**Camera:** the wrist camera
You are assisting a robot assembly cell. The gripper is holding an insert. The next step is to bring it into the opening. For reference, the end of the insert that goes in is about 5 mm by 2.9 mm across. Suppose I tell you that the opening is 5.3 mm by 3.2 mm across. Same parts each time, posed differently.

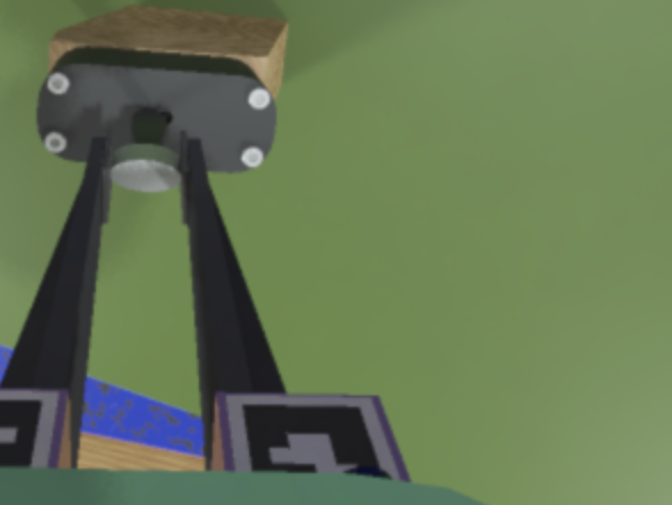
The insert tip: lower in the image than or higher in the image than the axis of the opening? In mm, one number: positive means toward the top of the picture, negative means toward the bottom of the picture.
1.7
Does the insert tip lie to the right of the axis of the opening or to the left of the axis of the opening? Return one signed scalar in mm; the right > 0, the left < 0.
-3.8
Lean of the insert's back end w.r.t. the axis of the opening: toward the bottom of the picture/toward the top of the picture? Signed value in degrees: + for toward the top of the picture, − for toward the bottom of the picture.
0
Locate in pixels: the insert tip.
(149, 113)
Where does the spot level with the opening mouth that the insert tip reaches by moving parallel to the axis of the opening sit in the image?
(148, 111)

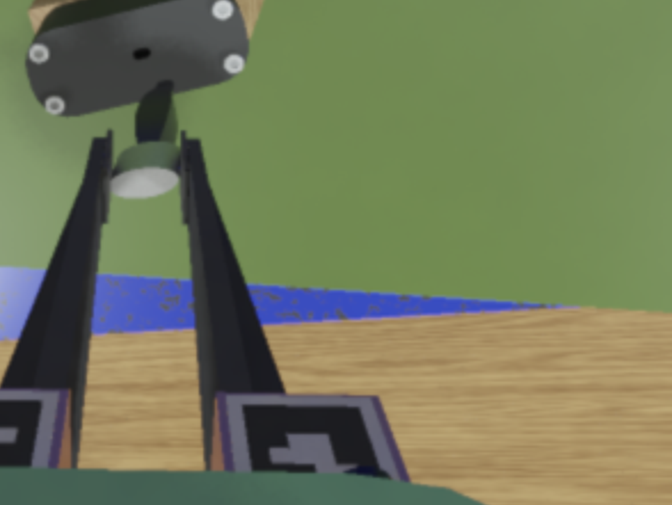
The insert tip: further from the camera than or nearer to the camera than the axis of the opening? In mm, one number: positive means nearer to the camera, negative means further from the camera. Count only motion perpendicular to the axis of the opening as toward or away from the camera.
-2.1
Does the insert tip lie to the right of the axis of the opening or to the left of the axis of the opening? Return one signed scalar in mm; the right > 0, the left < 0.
6.5
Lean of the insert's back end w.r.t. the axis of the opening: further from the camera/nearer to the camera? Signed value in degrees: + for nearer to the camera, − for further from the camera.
-2
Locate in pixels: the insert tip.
(165, 85)
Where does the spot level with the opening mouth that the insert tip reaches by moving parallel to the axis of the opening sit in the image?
(164, 60)

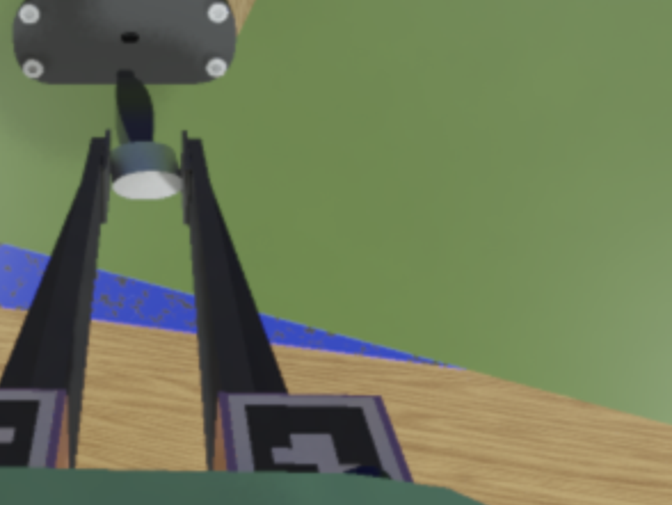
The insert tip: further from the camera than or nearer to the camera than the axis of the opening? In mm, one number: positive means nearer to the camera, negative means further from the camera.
-3.1
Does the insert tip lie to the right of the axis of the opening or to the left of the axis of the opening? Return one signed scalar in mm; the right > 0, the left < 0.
-0.4
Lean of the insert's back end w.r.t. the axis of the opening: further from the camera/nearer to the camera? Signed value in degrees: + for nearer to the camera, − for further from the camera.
-5
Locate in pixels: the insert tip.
(124, 74)
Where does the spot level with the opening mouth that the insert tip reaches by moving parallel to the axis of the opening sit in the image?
(127, 47)

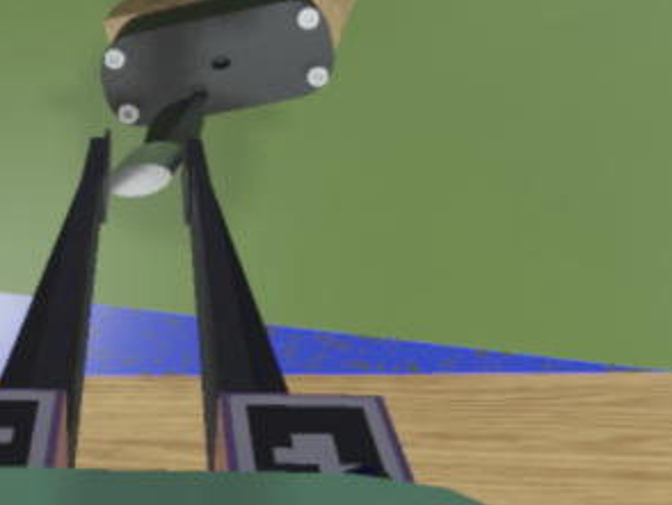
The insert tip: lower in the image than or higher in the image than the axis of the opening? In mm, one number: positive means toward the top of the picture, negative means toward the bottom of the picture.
-5.7
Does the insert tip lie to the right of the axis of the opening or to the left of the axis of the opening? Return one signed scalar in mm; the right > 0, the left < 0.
-5.3
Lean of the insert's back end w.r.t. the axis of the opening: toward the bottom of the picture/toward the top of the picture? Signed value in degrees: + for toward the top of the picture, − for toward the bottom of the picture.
-3
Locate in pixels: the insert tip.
(200, 95)
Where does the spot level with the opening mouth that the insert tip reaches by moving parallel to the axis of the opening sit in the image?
(201, 82)

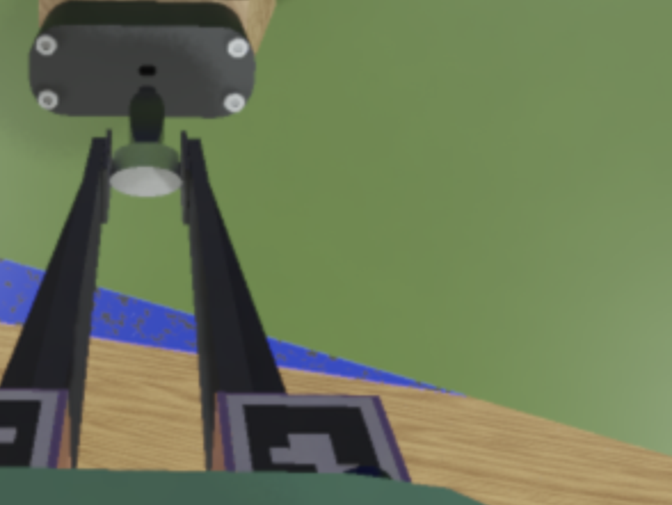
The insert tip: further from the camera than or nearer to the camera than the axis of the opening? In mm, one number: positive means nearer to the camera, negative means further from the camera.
0.0
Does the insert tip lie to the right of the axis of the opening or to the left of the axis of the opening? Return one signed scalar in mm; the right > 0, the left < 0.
0.0
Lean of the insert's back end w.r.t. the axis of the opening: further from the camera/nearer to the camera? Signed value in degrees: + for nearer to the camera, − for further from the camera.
0
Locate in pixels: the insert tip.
(147, 90)
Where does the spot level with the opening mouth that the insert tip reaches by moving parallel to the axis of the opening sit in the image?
(147, 70)
